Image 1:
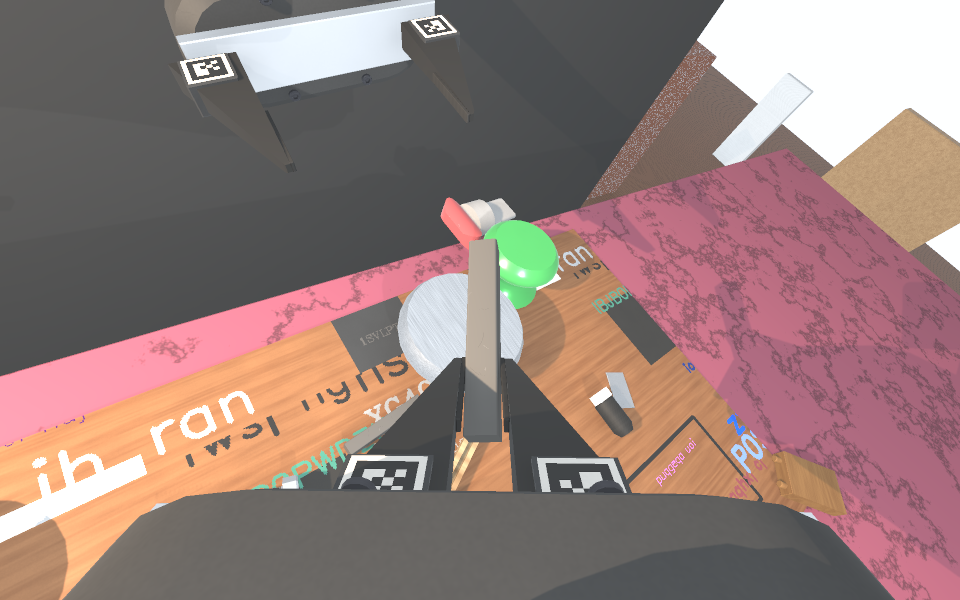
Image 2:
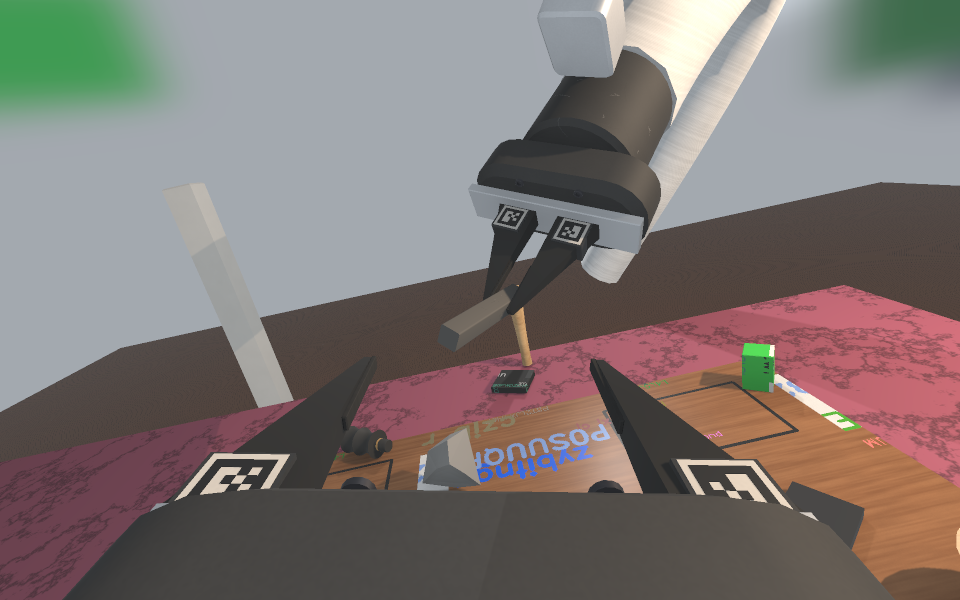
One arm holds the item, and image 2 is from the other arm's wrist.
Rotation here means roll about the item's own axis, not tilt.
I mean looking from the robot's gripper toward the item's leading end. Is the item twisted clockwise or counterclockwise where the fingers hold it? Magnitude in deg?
counterclockwise, 9°
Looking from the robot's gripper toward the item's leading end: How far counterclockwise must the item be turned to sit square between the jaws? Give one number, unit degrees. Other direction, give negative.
-9
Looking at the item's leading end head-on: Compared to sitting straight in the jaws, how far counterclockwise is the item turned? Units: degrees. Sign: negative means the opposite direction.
-9
